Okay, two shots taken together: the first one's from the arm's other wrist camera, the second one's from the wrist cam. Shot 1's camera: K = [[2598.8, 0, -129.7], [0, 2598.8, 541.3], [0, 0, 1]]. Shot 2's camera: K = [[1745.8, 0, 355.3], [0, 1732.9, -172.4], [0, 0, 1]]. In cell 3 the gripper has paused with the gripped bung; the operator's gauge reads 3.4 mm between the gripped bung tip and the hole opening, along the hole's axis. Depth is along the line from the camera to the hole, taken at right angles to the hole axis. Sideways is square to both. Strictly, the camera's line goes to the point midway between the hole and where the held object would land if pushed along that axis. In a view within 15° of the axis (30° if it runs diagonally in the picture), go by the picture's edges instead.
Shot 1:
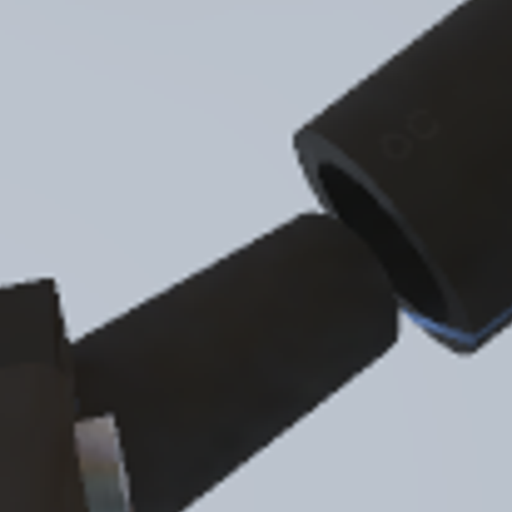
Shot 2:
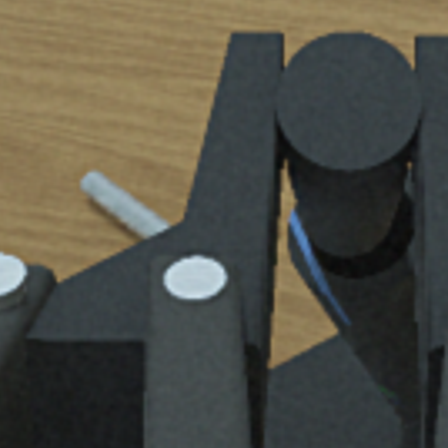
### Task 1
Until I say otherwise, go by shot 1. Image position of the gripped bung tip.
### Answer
[341, 284]
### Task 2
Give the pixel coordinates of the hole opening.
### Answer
[382, 243]
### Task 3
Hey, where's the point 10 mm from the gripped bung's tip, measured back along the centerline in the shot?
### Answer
[219, 365]
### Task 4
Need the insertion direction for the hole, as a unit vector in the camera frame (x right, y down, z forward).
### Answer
[0.79, -0.61, -0.01]
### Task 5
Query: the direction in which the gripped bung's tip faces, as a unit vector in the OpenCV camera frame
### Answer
[0.78, -0.51, 0.35]
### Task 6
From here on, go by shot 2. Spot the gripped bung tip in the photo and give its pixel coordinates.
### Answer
[346, 211]
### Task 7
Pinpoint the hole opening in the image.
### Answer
[361, 225]
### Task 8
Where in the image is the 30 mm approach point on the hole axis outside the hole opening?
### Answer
[277, 87]
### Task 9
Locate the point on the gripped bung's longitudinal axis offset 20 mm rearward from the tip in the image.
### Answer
[347, 160]
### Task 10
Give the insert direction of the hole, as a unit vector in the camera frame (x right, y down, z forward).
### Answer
[0.27, 0.62, 0.74]
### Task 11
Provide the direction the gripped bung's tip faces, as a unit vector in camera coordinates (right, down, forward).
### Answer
[-0.01, 0.45, 0.89]
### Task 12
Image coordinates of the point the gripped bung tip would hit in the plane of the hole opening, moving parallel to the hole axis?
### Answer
[355, 225]
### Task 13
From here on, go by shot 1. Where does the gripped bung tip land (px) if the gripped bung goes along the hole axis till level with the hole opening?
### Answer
[385, 250]
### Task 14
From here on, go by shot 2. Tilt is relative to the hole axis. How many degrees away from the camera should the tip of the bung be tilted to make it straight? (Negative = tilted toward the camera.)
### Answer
-20°
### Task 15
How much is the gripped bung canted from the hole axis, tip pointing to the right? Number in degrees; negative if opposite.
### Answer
-8
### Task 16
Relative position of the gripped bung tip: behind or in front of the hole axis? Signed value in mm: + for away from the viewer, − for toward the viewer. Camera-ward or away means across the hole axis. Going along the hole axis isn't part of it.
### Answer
0
